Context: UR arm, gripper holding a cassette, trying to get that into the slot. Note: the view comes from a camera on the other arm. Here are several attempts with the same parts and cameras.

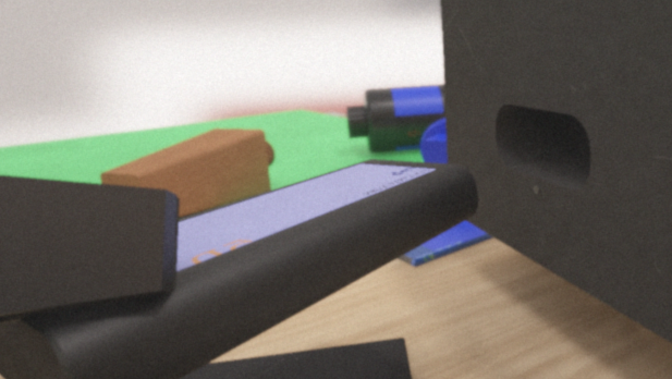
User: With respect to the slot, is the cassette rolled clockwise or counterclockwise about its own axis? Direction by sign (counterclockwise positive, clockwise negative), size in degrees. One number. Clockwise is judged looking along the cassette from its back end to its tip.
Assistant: +2.9
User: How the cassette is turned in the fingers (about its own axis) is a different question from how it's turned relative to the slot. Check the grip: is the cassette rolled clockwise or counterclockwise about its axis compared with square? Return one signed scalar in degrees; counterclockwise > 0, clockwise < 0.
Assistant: -34.0
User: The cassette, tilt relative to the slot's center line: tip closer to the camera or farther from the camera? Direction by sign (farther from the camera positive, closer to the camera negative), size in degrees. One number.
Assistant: +26.7
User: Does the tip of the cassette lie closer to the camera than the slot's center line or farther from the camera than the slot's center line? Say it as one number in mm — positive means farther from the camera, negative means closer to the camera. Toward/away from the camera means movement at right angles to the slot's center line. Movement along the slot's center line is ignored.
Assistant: +3.4
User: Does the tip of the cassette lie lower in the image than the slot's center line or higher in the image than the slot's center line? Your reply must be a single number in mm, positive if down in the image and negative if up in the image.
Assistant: +5.2
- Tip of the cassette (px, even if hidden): (415, 187)
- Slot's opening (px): (536, 143)
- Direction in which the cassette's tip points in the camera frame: [0.59, -0.19, 0.79]

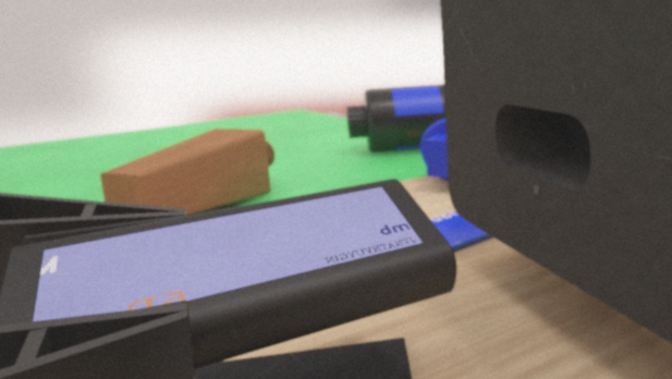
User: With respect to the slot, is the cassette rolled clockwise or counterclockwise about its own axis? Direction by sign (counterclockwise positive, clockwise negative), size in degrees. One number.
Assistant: -18.3
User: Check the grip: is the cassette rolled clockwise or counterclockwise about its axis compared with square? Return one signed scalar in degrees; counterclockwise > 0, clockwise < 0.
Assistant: -13.1
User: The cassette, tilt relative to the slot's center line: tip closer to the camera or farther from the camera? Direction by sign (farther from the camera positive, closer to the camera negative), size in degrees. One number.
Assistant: +2.0
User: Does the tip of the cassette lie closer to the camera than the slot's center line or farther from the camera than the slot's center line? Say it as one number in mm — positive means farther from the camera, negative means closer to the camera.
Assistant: +4.5
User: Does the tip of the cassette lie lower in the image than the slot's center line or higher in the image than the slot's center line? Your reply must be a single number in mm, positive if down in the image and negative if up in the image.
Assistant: +14.0
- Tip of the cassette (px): (420, 230)
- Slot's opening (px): (536, 143)
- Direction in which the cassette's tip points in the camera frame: [0.88, -0.13, 0.46]

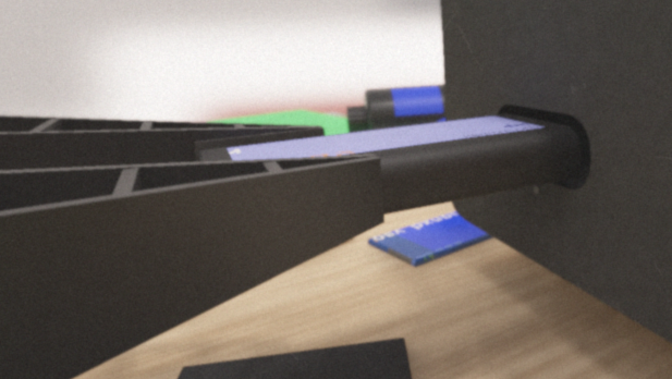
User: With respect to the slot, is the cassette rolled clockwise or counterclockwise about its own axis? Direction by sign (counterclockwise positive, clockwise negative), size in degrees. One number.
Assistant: 0.0
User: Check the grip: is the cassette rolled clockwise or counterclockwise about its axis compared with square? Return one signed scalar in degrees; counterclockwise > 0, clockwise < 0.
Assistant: 0.0
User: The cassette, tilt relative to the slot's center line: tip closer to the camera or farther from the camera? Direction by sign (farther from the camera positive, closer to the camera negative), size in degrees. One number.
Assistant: 0.0
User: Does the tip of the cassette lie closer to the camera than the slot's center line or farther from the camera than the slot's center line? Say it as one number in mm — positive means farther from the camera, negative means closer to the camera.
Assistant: 0.0
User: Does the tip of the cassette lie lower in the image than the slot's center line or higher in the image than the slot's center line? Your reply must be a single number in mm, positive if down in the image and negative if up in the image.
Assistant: 0.0
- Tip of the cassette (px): (536, 143)
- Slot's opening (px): (536, 143)
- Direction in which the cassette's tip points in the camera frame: [0.90, -0.12, 0.43]

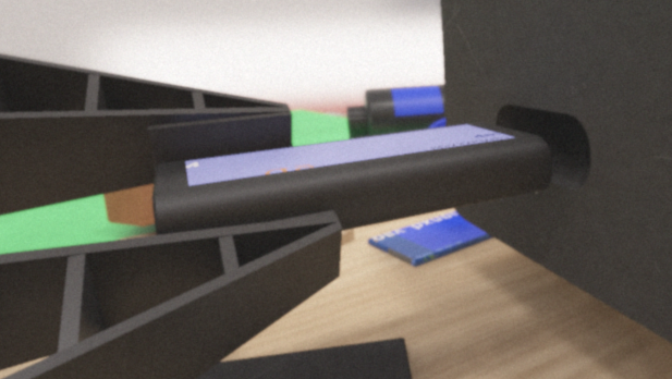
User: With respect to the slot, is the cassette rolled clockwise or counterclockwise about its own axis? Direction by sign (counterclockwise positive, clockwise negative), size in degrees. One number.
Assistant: 0.0
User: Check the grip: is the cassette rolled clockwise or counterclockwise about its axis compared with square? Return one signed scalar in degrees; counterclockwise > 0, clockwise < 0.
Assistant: +24.2
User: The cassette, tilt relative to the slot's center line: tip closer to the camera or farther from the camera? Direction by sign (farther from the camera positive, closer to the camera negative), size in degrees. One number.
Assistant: +0.3
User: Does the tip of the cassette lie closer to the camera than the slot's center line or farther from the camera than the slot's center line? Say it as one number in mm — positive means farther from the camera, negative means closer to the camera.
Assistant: +0.3
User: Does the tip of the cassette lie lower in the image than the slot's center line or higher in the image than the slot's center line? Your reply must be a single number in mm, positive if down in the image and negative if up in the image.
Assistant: +1.2
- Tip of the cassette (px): (509, 153)
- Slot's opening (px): (536, 143)
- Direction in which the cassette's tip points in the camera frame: [0.89, -0.12, 0.43]

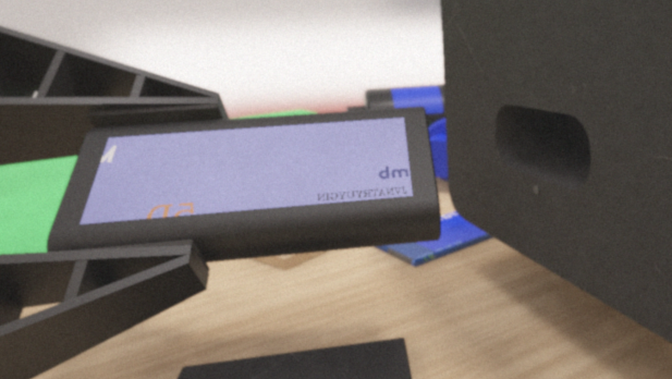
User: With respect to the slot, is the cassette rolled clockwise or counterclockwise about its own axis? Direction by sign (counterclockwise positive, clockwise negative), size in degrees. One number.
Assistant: -39.6
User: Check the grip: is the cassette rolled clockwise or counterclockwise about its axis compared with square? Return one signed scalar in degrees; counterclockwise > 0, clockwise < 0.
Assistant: 0.0
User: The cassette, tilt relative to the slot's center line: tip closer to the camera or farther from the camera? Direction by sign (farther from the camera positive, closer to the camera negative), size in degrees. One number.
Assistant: -18.2
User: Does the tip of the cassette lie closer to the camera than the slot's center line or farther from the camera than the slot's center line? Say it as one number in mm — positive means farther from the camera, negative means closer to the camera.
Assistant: +2.7
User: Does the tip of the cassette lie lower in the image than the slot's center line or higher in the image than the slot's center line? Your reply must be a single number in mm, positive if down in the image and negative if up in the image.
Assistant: +2.0
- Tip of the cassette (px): (431, 169)
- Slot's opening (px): (536, 143)
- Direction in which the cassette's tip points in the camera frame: [0.99, -0.07, 0.12]

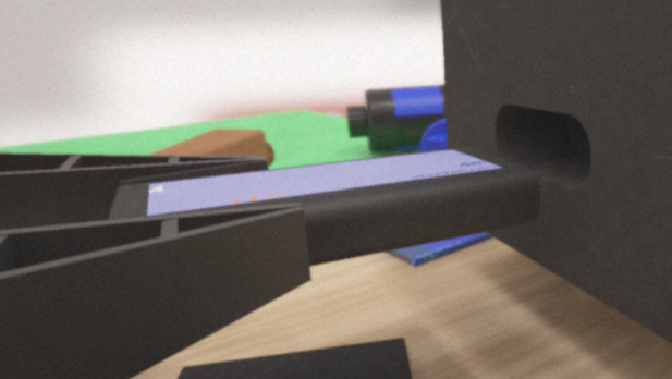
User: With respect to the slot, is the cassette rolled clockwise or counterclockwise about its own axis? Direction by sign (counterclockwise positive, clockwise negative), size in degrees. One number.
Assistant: 0.0
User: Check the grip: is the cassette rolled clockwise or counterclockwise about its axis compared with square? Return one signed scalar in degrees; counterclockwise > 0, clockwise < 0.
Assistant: 0.0
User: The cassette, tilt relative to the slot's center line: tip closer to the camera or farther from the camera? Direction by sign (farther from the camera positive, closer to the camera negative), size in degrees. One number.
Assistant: +1.6
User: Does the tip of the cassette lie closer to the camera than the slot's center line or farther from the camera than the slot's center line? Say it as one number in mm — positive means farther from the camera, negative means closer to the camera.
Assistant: -2.4
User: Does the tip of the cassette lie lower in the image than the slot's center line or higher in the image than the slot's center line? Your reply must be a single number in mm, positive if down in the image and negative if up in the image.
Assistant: +6.8
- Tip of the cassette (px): (496, 181)
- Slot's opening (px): (536, 143)
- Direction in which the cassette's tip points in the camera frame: [0.89, -0.09, 0.45]

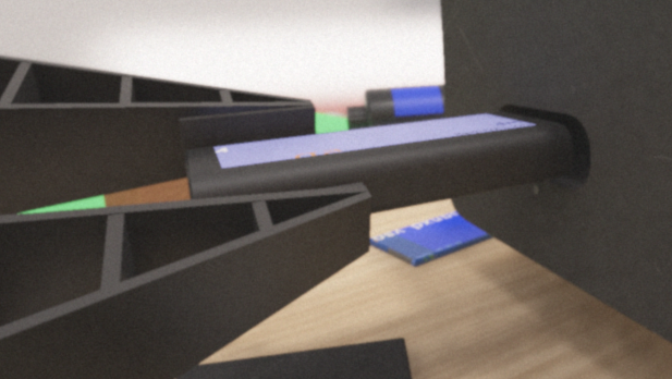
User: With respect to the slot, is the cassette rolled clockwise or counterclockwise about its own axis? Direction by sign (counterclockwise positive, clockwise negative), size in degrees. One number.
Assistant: 0.0
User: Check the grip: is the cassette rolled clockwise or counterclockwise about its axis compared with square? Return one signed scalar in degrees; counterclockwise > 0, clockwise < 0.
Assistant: +17.4
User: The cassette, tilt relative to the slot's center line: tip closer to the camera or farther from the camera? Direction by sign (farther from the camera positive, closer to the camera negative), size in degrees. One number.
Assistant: -0.1
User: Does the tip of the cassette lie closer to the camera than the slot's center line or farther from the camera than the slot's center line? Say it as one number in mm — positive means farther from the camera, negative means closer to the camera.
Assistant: -0.6
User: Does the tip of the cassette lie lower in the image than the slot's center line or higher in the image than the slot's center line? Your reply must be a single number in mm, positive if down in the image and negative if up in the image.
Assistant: -0.7
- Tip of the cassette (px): (529, 141)
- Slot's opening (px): (536, 143)
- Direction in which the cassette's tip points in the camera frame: [0.90, -0.12, 0.42]

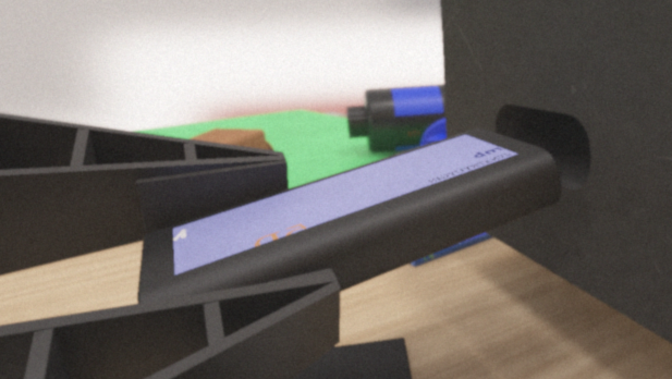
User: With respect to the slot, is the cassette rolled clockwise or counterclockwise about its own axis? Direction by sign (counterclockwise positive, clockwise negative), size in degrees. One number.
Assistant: -2.1
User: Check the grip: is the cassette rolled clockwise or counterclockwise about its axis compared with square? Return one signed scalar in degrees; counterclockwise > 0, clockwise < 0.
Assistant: +16.2
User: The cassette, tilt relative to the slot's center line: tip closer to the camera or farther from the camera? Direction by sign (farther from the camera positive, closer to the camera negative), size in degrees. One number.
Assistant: -2.3
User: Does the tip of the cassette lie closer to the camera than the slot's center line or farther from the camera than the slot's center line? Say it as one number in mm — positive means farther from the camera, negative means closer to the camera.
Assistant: -6.2
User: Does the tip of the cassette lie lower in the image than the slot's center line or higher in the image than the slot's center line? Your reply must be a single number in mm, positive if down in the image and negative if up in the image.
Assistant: +3.2
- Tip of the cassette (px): (514, 162)
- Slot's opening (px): (536, 143)
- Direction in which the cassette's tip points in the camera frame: [0.88, -0.28, 0.39]
